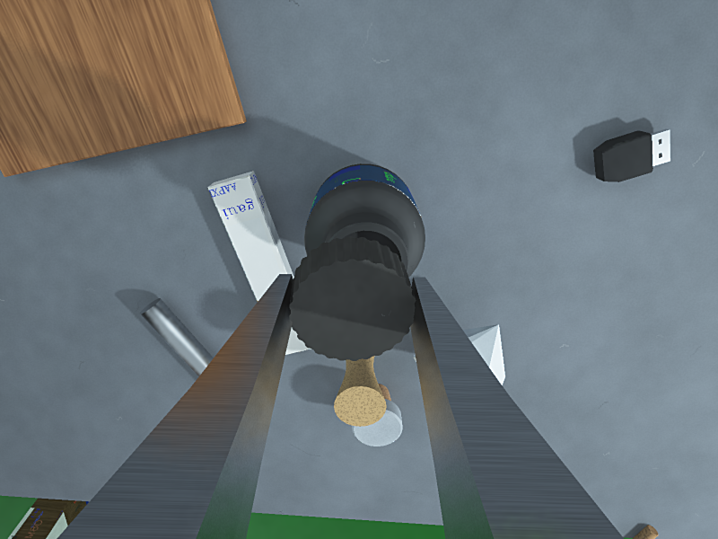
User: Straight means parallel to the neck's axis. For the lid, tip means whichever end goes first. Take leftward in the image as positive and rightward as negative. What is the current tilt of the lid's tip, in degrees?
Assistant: 4°
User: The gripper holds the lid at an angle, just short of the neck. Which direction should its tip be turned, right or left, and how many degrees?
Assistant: Right, 4 degrees
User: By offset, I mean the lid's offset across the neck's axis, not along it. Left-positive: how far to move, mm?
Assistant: -5.2 mm
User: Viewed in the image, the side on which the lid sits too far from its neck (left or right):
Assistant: Left
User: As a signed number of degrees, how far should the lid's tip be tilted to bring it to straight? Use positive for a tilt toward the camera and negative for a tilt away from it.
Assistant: -6°
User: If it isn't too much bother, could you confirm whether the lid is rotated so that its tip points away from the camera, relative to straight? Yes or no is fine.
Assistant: No
